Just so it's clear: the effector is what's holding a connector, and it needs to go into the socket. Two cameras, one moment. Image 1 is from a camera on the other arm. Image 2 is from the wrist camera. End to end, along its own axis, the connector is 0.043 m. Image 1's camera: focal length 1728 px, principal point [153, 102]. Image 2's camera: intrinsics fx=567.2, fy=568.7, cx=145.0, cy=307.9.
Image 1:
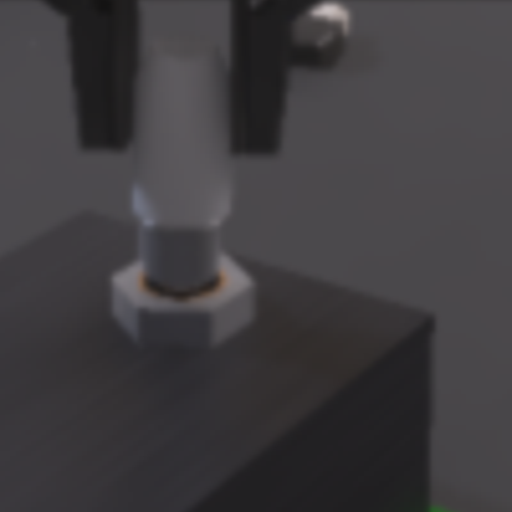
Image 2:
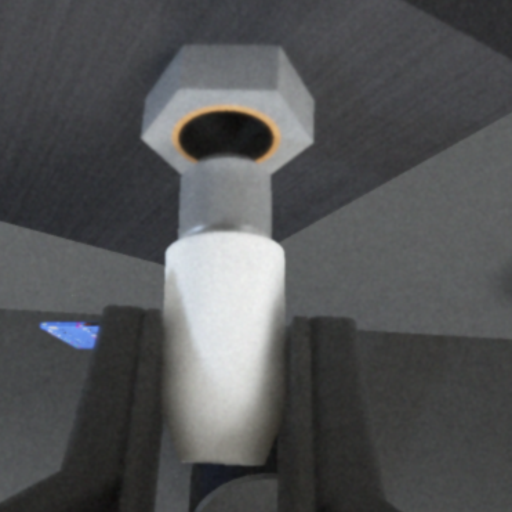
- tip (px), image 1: [180, 277]
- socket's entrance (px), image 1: [182, 280]
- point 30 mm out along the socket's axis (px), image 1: [177, 120]
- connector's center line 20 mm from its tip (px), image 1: [182, 172]
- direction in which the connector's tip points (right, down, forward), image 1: [-0.01, 0.92, 0.40]
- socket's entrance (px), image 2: [225, 140]
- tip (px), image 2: [225, 169]
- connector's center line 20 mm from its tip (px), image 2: [223, 295]
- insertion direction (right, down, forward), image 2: [0.10, -0.95, 0.30]
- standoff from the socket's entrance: 2.5 mm
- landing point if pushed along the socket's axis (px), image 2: [226, 155]
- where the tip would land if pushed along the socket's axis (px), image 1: [181, 290]

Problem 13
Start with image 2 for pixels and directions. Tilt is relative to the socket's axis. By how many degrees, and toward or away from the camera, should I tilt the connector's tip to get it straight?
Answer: 2 degrees, away from the camera.

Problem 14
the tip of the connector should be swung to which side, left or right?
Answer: right

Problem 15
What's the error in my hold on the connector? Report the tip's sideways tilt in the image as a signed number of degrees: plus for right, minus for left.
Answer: -3°

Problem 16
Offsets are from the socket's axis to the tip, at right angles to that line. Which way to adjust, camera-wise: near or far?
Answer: Near.
